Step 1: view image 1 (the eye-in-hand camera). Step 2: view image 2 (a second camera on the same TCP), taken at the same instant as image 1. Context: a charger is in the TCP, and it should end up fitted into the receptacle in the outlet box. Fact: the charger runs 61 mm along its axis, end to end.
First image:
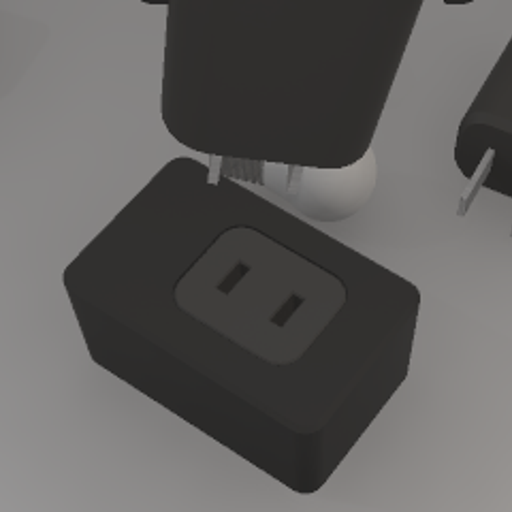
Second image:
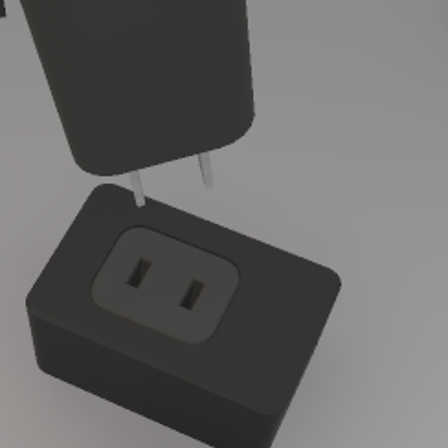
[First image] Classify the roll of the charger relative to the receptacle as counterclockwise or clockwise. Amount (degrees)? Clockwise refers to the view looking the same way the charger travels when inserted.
Counterclockwise, 35°
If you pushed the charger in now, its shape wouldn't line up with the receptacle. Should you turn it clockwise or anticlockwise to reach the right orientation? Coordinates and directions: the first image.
Turn it clockwise.
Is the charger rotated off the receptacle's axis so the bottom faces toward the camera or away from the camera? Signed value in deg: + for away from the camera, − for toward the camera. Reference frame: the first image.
5
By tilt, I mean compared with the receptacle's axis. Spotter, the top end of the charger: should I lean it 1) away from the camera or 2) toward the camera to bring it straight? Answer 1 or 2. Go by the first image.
1
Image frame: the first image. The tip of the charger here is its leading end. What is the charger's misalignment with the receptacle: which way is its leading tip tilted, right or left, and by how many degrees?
Left, 10 degrees
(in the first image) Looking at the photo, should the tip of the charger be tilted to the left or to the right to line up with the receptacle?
To the right.
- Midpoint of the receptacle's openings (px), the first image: (259, 292)
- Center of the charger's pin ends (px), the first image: (252, 173)
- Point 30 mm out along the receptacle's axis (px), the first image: (251, 183)
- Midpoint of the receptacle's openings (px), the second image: (165, 282)
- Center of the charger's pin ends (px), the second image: (172, 185)
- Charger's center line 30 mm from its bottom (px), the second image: (144, 50)
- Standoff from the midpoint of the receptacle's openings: 32.1 mm
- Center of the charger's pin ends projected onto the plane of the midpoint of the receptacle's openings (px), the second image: (164, 283)
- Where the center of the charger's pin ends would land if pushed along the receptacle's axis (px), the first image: (261, 292)
